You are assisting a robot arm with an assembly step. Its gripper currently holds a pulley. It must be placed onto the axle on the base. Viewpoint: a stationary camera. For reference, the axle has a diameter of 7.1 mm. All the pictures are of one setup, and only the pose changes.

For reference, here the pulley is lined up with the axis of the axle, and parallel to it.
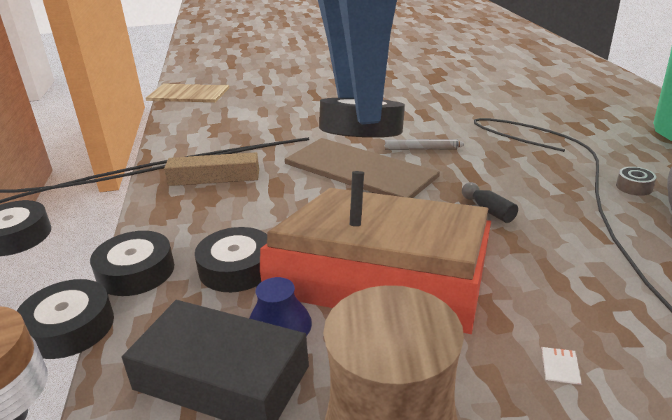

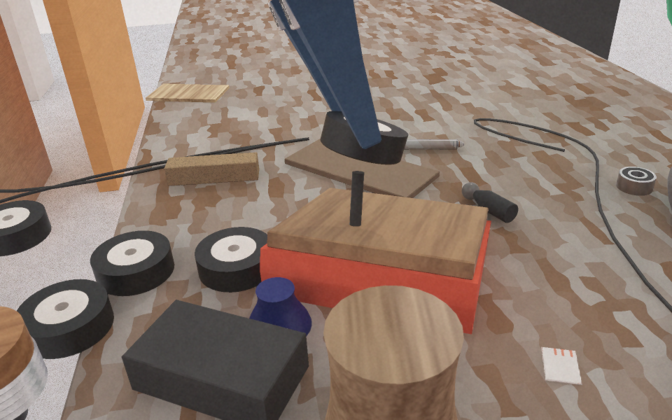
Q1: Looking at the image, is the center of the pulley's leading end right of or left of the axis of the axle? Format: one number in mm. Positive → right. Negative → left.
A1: 0.4

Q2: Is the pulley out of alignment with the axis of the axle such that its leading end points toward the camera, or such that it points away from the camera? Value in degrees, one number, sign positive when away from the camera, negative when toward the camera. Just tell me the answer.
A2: 2.3

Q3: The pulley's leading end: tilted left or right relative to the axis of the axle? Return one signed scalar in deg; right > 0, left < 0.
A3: -11.5
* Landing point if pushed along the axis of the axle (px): [358, 172]
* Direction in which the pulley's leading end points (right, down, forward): [-0.24, 0.91, 0.33]
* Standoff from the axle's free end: 13.1 mm
